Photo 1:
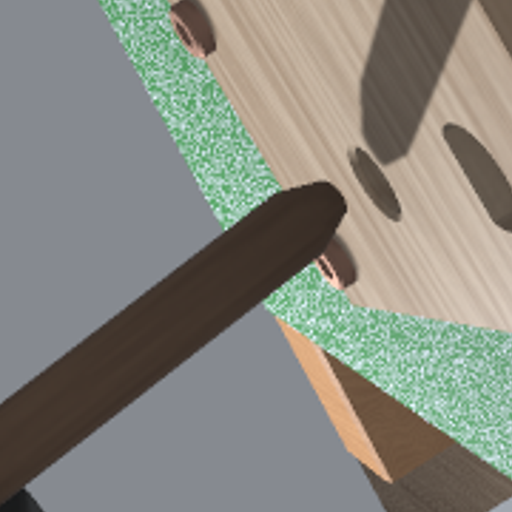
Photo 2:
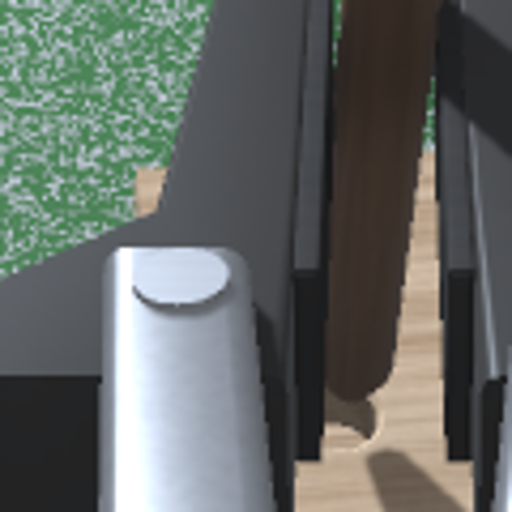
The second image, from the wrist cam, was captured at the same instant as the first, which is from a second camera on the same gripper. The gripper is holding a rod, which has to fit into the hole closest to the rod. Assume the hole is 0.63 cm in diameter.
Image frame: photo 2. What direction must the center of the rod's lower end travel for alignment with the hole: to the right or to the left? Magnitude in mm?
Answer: left, 0.8 mm
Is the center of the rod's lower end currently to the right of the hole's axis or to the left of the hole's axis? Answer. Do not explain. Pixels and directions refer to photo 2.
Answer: right
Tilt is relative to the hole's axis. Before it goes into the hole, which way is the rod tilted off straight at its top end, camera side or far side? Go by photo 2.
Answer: Camera side
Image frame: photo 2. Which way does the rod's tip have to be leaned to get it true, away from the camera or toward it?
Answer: Toward
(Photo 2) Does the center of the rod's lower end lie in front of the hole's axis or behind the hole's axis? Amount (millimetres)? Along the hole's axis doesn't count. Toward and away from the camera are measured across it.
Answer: behind, 0.3 mm
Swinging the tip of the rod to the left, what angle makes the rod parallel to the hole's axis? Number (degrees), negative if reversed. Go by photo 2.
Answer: 0
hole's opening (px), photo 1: (374, 183)
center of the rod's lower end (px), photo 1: (332, 197)
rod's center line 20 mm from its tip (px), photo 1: (137, 348)
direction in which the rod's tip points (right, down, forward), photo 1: [0.78, -0.60, 0.16]
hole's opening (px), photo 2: (337, 413)
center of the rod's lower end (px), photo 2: (351, 383)
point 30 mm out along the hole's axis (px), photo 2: (367, 127)
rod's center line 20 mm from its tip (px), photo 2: (366, 241)
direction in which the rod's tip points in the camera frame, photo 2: [-0.06, 0.64, 0.76]
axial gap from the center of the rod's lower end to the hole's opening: 3.3 mm
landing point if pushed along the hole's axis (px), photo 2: (347, 412)
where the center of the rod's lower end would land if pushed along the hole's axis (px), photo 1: (368, 174)
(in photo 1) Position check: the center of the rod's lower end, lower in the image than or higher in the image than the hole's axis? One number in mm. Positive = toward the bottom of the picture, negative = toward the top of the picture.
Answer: -0.8
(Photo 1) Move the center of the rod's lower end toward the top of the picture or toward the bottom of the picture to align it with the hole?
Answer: down
